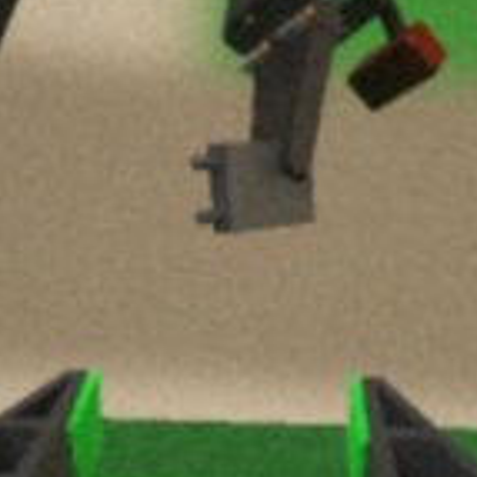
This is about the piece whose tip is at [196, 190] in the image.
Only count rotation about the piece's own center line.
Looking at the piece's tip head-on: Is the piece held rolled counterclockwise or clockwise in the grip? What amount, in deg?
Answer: 20 deg clockwise
